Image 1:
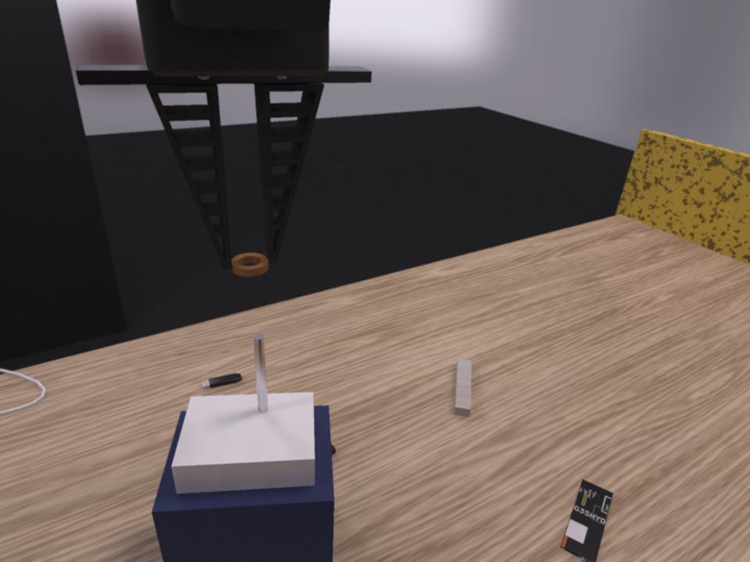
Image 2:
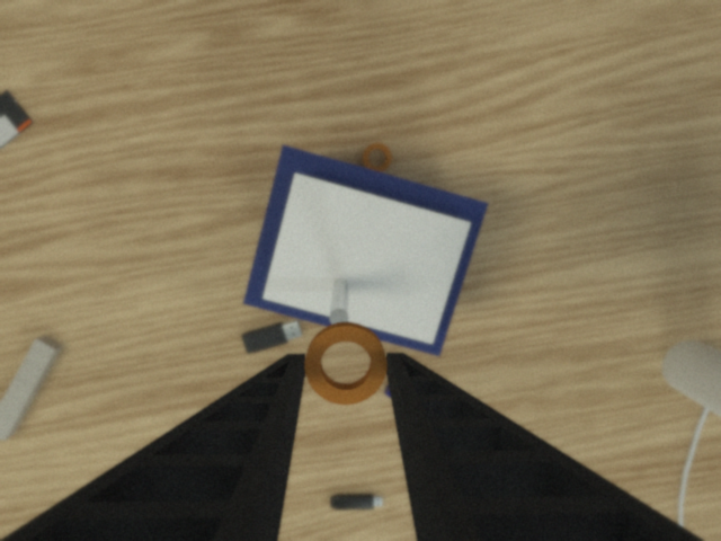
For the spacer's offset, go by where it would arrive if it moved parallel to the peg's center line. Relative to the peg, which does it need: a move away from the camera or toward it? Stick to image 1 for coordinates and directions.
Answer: away
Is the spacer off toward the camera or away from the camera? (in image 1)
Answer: toward the camera
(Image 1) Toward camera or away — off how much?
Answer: 2.0 mm toward the camera.
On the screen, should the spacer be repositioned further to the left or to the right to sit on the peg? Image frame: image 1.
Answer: It should be repositioned further to the right.
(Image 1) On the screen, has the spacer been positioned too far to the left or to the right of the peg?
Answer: It has been positioned too far to the left.
